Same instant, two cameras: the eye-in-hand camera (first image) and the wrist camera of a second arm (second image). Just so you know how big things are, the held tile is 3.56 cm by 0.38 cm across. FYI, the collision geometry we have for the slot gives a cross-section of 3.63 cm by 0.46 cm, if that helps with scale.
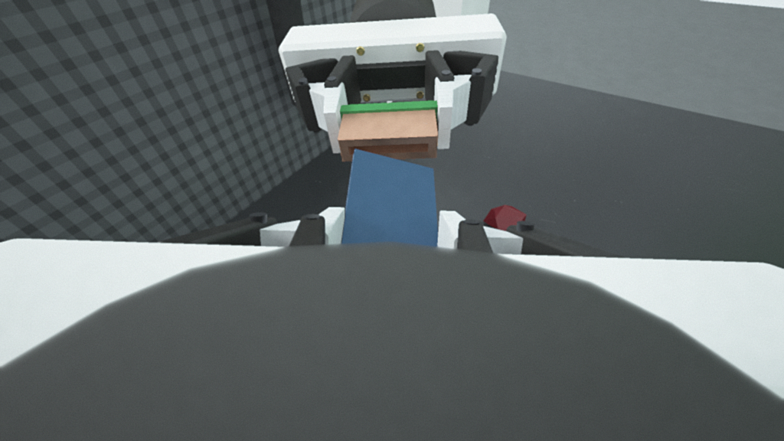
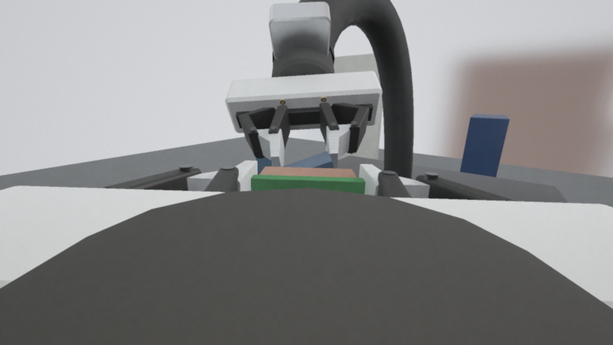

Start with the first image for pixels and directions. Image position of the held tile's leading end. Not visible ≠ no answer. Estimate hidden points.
[393, 161]
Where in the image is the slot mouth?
[388, 149]
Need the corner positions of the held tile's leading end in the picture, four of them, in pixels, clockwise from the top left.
[355, 148], [433, 168], [430, 174], [353, 154]
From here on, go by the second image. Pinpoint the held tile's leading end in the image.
[303, 174]
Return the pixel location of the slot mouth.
[308, 179]
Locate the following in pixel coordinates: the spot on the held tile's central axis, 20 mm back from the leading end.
[304, 168]
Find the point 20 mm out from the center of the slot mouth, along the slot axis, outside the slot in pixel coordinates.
[308, 169]
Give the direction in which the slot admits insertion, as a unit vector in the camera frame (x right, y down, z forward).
[-0.01, 0.26, -0.96]
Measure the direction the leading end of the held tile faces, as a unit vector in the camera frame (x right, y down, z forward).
[-0.02, 0.19, -0.98]
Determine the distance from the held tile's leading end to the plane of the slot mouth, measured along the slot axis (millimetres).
9.2
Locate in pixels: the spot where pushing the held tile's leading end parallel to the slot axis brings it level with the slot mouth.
[302, 179]
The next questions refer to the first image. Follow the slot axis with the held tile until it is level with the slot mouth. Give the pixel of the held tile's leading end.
[394, 148]
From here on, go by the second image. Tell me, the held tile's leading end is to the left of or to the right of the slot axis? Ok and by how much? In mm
2.8 mm left
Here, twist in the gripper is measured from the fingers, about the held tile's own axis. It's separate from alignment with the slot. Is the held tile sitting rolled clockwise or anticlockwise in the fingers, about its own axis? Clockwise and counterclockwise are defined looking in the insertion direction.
clockwise
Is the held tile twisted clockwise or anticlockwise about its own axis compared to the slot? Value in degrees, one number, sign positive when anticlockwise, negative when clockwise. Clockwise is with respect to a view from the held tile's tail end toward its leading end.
-21
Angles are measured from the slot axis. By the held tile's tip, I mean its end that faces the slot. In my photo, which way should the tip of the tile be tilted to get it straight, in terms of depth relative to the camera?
Away from the camera
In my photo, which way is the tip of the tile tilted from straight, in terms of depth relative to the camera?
Toward the camera
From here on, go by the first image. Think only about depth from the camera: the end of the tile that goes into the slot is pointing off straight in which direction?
Toward the camera
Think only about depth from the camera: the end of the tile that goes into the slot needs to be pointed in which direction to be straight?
Away from the camera
